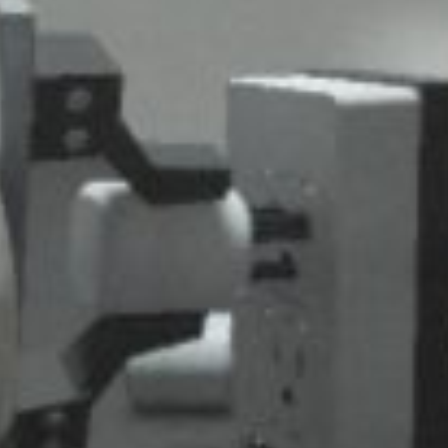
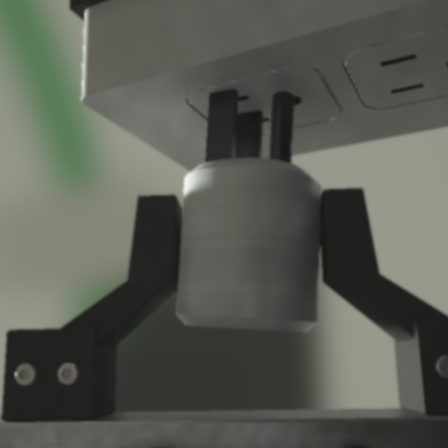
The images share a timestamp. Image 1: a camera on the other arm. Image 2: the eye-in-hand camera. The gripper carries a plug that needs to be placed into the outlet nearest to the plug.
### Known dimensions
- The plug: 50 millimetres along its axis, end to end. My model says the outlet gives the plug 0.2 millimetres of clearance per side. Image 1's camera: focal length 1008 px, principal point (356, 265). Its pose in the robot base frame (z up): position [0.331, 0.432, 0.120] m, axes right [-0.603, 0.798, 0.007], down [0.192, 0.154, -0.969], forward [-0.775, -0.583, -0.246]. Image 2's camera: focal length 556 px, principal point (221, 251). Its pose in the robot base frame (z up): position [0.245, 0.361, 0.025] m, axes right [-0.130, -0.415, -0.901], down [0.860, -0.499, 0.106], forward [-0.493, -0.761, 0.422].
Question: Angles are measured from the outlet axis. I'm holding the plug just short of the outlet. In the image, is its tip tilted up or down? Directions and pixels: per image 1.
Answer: Down

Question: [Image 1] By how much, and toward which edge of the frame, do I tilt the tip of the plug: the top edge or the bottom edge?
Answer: 6° toward the top edge

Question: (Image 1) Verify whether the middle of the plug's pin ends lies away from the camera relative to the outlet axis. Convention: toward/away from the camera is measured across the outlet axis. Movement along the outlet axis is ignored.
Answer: no

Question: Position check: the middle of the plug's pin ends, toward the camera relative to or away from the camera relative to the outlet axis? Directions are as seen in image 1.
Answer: toward

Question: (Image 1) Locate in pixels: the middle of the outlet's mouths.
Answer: (286, 237)

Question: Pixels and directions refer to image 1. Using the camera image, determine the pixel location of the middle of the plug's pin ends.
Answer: (295, 246)

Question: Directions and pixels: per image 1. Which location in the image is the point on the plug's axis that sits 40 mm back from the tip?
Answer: (131, 247)

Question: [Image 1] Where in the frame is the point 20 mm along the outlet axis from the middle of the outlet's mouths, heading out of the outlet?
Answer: (210, 247)

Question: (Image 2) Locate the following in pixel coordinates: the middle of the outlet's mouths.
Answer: (266, 106)

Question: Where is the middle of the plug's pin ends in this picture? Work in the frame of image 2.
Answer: (258, 98)

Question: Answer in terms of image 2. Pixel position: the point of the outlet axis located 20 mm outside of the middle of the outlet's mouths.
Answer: (269, 189)

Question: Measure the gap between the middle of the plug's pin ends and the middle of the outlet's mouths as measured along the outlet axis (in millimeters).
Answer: 1.2 mm

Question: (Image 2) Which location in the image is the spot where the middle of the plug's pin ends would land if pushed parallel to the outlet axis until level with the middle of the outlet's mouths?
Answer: (258, 93)

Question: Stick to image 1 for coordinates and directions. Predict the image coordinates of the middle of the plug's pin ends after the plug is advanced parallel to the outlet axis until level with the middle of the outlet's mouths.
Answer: (300, 245)

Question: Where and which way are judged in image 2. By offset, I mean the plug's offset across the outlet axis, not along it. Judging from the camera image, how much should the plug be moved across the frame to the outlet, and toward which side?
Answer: 1.7 mm toward the right

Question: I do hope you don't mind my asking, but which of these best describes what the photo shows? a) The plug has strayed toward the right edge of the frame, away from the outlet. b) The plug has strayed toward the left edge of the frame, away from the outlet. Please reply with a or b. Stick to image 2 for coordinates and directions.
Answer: b

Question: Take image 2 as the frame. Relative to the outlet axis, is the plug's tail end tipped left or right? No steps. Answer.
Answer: left

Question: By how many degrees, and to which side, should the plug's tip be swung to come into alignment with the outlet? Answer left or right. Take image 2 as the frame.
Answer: 5 degrees, left
